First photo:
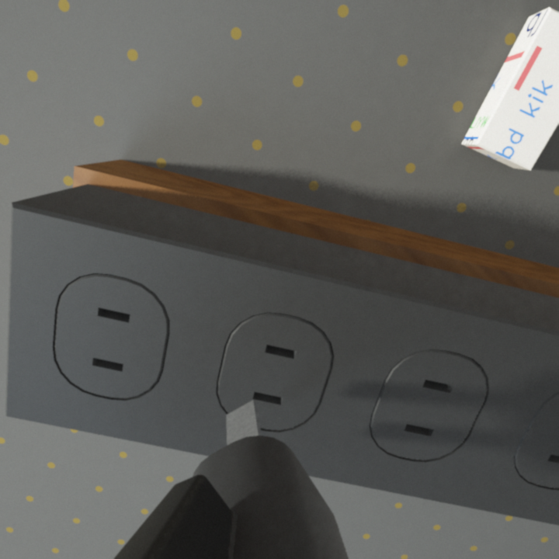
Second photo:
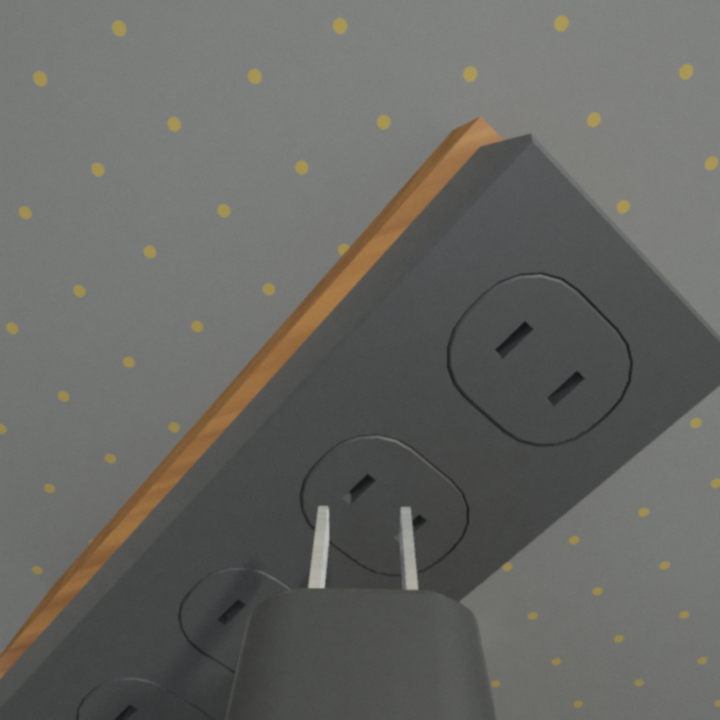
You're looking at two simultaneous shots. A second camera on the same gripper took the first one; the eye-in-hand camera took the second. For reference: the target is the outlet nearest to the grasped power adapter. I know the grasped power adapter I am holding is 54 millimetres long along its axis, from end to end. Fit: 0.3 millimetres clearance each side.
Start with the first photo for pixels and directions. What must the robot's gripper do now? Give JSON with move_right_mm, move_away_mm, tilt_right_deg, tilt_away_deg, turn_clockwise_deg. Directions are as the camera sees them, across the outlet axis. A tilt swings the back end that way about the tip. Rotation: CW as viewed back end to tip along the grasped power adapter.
{"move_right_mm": 3.1, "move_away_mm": -6.4, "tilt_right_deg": -8, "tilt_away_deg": 4, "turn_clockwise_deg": 42}
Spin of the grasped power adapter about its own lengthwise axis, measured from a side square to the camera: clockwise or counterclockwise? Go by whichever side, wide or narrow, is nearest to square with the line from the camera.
counterclockwise
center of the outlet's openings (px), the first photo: (274, 375)
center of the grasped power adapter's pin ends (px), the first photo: (256, 431)
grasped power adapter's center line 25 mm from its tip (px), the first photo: (270, 534)
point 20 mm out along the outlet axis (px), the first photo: (272, 435)
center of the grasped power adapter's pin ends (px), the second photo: (364, 519)
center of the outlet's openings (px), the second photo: (385, 509)
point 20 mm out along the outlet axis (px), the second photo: (391, 591)
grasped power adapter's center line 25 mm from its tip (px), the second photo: (361, 678)
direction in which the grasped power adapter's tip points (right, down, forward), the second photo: [0.02, -0.47, 0.88]
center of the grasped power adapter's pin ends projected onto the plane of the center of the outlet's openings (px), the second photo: (363, 480)
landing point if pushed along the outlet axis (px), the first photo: (259, 398)
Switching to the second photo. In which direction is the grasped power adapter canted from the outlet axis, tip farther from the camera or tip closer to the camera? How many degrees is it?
closer, 9°
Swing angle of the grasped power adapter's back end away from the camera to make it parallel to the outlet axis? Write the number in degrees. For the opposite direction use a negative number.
-9
